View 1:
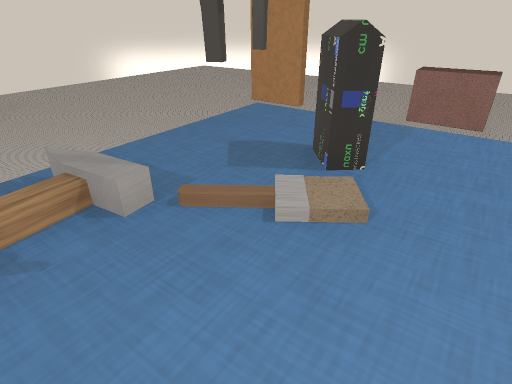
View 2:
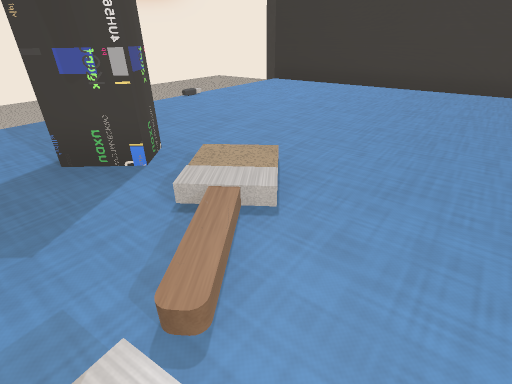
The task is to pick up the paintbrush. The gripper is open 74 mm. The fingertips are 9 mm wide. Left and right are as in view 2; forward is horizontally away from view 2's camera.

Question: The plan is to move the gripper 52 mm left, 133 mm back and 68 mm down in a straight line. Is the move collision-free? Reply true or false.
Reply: true
